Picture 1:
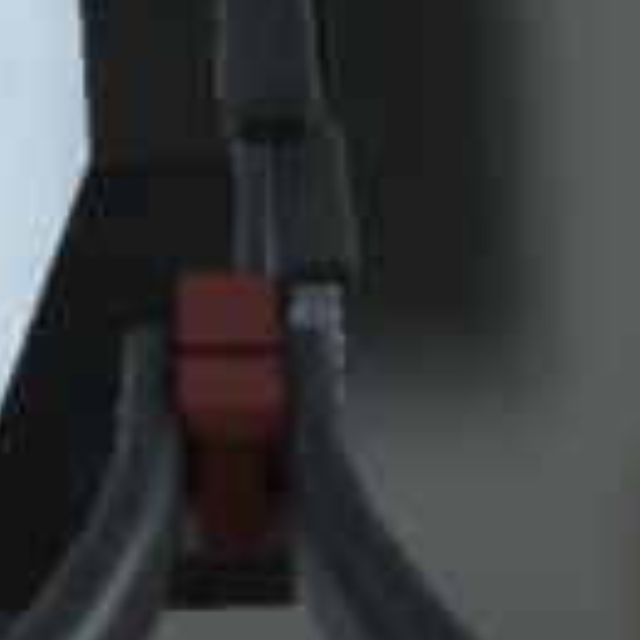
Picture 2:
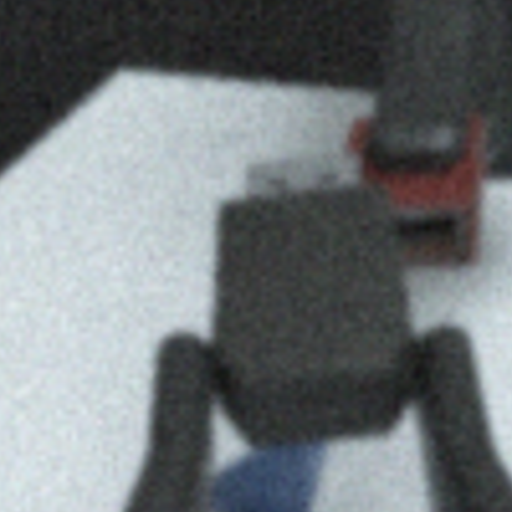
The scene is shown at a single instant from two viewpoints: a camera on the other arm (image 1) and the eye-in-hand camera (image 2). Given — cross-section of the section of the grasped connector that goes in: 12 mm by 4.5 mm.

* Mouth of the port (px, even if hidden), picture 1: x=225, y=342
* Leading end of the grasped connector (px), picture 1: x=319, y=403
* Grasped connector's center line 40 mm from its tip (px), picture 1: x=300, y=172
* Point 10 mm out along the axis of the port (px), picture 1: x=223, y=289
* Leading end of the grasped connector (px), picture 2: x=303, y=175
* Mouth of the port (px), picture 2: x=403, y=236
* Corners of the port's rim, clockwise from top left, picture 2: x=345, y=217, x=457, y=215, x=460, y=254, x=350, y=256
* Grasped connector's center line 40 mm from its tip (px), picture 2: x=315, y=381
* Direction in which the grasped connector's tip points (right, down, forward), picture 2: [0.00, -0.41, 0.91]
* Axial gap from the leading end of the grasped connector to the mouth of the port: 3.2 mm
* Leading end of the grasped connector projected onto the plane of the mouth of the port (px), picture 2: x=307, y=161
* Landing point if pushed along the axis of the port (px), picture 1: x=321, y=421

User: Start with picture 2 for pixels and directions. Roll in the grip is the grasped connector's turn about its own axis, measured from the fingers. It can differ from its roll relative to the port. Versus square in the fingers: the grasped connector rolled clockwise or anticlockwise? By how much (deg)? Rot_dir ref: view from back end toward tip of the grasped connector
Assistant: Anticlockwise, 5°

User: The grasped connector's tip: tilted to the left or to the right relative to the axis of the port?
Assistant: Left

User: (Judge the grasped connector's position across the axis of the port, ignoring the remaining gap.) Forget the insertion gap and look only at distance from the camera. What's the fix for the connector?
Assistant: Move it away from the camera.

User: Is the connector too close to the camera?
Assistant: Yes.

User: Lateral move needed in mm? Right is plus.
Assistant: 12.4 mm

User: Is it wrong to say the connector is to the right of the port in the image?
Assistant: Yes

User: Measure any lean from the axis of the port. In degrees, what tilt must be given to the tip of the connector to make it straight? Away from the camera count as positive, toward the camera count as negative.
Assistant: -4°

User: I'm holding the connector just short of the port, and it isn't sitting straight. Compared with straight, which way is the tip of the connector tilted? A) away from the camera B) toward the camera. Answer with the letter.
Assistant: A
